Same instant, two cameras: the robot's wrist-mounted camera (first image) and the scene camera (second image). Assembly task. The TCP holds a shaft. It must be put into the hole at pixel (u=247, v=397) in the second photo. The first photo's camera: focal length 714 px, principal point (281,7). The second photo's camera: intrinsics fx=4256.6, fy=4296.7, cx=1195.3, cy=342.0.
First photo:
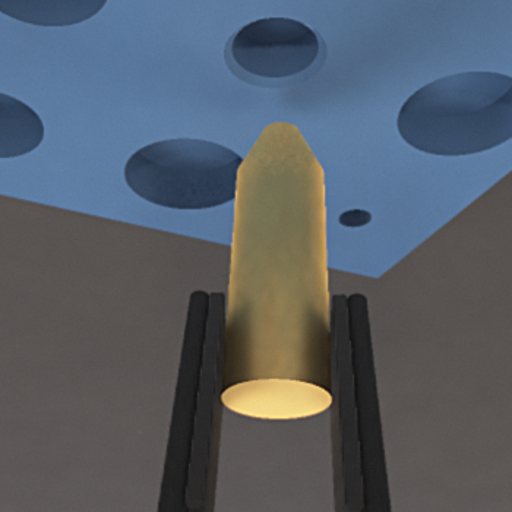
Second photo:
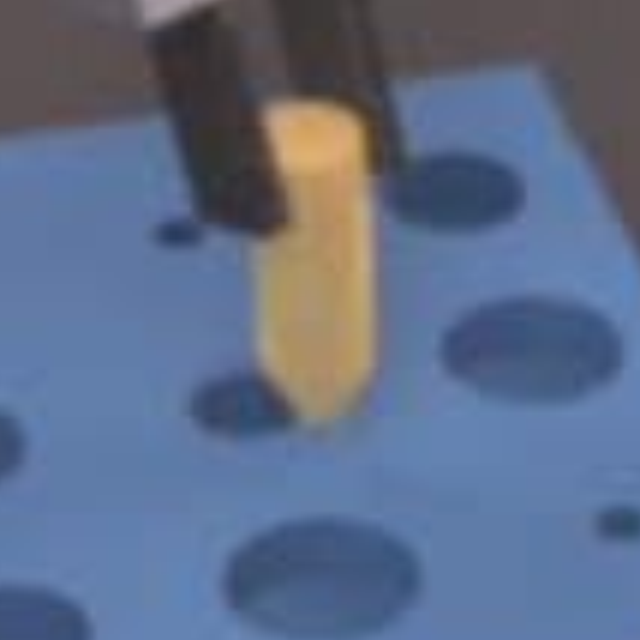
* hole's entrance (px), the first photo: (275,54)
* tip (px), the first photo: (281,133)
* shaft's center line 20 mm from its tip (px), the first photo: (279,230)
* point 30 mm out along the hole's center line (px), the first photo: (280,201)
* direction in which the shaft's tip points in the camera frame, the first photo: [0.01, -0.68, 0.73]
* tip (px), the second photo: (322,407)
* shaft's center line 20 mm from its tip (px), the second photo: (314,293)
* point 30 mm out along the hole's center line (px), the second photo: (240,223)
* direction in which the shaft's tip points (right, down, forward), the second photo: [-0.07, 0.79, 0.61]
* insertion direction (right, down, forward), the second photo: [-0.10, 0.81, 0.58]
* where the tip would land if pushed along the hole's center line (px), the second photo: (322,442)
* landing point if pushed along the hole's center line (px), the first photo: (280,107)
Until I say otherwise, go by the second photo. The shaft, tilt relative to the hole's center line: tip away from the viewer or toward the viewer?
away
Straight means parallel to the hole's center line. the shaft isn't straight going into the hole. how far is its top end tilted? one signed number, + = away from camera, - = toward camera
-2°
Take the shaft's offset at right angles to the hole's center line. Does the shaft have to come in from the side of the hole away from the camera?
No
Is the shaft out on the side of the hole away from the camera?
No
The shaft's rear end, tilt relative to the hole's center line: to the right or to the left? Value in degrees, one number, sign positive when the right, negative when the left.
-2
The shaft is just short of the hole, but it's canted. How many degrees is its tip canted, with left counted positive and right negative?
-2°
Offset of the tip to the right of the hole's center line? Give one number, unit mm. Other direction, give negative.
10.3
